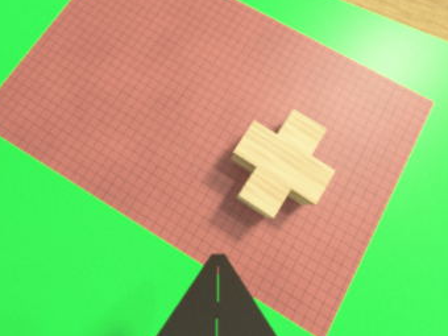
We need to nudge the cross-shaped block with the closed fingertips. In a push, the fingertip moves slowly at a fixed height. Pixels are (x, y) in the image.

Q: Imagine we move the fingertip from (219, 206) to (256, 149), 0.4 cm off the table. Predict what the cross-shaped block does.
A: It slides, and turns clockwise by about 30° (seen from above).
